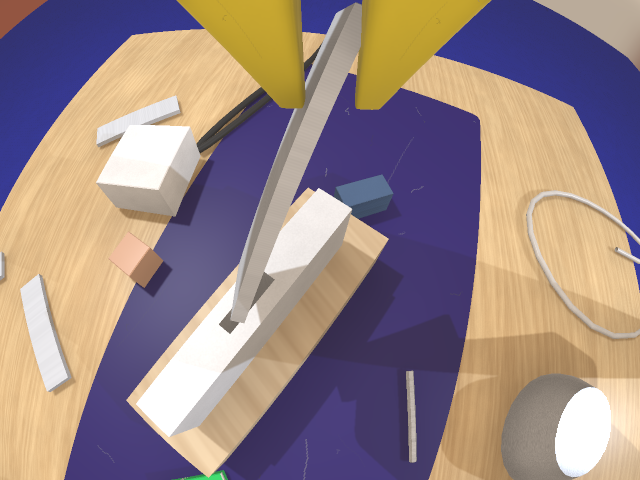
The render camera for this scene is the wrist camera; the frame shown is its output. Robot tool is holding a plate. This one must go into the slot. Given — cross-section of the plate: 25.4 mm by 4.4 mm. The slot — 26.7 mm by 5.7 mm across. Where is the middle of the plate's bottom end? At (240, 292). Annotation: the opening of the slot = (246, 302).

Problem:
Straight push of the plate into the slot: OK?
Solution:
No. Tilt the plate's back end 19 degrees left and 27 degrees down in the image, pivoting on its bottom. Roll it 34 degrees clockwise, as seen from its back end. Then guide it straight in.
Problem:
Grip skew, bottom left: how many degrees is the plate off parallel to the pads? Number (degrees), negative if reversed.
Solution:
22
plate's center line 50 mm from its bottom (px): (290, 156)
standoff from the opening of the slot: 12 mm
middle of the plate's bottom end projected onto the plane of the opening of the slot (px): (246, 301)
